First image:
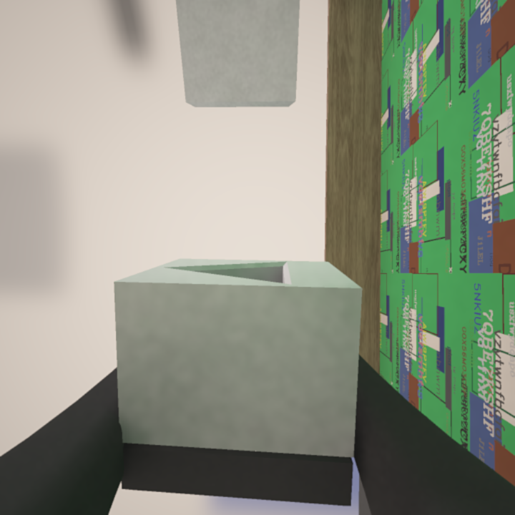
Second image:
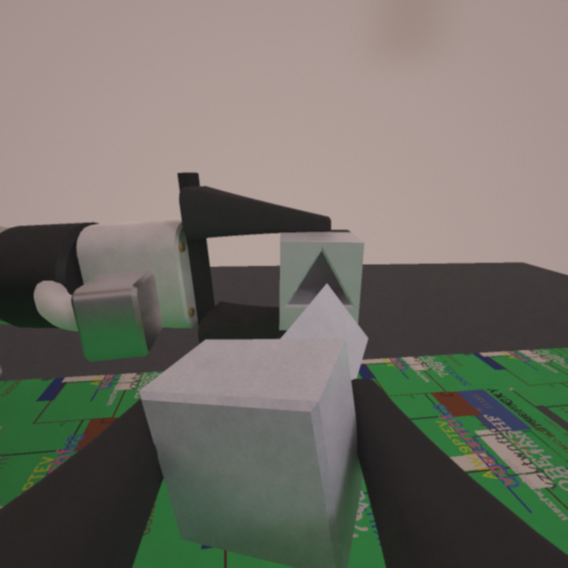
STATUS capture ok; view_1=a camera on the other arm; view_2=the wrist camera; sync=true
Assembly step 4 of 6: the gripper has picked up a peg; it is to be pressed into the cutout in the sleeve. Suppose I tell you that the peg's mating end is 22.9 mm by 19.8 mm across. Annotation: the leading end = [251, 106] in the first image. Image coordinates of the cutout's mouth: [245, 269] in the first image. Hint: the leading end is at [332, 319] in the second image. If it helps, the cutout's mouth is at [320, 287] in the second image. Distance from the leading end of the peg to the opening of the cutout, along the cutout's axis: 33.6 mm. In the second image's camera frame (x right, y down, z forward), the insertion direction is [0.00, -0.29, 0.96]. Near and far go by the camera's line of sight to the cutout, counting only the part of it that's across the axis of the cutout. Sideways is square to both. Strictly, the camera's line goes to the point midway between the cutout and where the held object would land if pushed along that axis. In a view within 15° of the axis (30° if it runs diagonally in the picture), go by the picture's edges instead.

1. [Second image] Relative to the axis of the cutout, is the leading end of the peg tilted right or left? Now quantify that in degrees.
Right, 19°
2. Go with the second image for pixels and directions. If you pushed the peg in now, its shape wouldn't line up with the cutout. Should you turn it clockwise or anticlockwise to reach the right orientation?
Turn it clockwise.
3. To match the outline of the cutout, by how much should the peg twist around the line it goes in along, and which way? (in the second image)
Clockwise, 10°.
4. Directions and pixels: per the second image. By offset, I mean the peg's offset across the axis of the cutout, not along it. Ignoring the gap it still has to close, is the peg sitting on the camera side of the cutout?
No
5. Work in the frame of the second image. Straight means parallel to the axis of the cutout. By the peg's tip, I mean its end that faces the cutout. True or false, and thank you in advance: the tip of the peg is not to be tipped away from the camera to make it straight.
True
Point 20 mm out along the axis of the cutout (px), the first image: [246, 173]
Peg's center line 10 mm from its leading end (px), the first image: [250, 48]
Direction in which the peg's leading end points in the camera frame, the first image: [0.01, 0.90, 0.45]
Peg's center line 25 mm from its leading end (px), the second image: [313, 352]
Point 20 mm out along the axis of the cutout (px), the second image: [326, 303]
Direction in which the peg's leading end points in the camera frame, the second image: [0.34, -0.28, 0.90]
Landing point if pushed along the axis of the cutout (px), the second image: [321, 289]
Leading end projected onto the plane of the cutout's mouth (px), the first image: [249, 268]
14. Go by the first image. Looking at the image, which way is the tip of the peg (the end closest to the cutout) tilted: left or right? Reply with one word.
right
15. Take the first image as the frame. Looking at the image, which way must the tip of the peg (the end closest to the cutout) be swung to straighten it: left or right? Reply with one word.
left
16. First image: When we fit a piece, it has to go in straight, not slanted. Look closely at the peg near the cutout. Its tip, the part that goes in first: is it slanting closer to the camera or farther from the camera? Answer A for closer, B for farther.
B
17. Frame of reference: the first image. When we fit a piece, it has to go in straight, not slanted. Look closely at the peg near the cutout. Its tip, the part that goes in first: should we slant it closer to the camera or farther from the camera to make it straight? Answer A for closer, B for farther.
A
